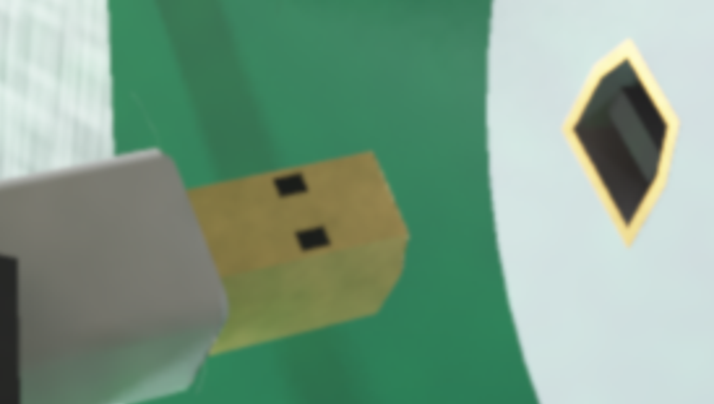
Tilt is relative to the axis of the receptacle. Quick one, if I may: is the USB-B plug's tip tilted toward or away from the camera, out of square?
Toward
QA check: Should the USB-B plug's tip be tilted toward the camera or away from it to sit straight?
The tip should be tilted 2.5° away from the camera.
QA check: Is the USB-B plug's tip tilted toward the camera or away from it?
The tip is tilted 2.5° toward the camera.
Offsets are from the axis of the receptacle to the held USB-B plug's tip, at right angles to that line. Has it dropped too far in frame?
Yes
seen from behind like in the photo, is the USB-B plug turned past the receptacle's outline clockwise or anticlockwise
clockwise
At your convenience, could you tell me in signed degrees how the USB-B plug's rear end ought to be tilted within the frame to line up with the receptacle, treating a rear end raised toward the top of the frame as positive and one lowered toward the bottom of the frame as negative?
+7.8°
